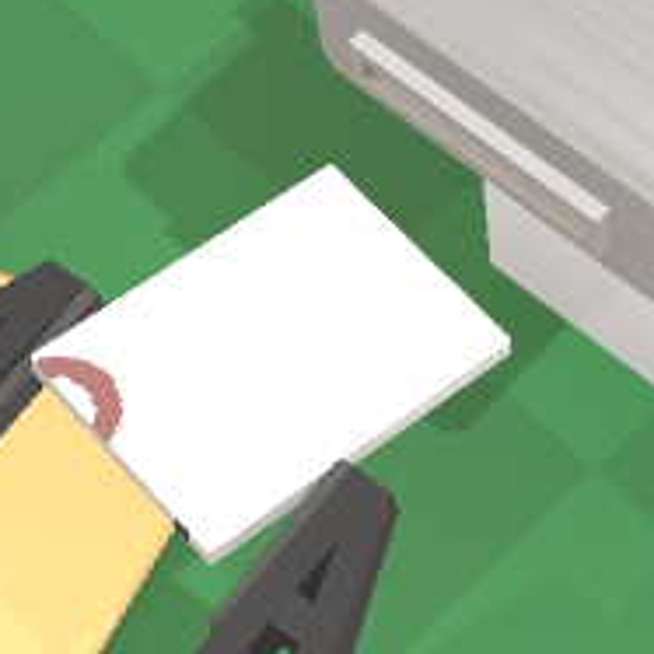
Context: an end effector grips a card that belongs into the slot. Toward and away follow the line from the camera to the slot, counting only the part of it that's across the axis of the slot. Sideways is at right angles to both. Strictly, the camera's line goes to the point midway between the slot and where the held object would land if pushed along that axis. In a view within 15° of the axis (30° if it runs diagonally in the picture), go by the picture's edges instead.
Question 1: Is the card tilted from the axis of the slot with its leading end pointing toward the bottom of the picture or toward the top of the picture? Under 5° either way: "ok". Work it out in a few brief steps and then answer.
Leading end at (420, 256)
30 mm back along its center line: (138, 445)
If it were straight, that would be at (173, 502)
The difference has a component of 64.6 px toward the top of the picture
At about 12.26 px/mm, that's 64.6 / 12.26 = 5.3 mm
Its back end leans asin(5.3 / 30) = 10° that way, so its leading end points toward the bottom of the picture
Answer: down
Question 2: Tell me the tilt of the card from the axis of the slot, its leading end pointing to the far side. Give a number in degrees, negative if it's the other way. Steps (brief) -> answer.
If it were straight, the card would be seen about 71° from end-on
It's seen about 66° from end-on
Its back end leans 71 - 66 = 5° to the near side, so its leading end points to the far side
Answer: 5
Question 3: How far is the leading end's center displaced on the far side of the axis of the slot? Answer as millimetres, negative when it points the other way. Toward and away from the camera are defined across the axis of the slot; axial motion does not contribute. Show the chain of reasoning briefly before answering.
Leading end at (420, 256), slot at (471, 149)
Gap along the axis ≈ 7.2 mm
Pushed straight in, it lands at (476, 200)
Its miss has a component of 32.4 px to the far side
Scale that way ≈ 4.2 px/mm
Offset = 32.4 / 4.2 = 7.7 mm
Answer: 7.7
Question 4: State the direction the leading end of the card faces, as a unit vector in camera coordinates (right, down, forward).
[0.72, -0.46, 0.52]
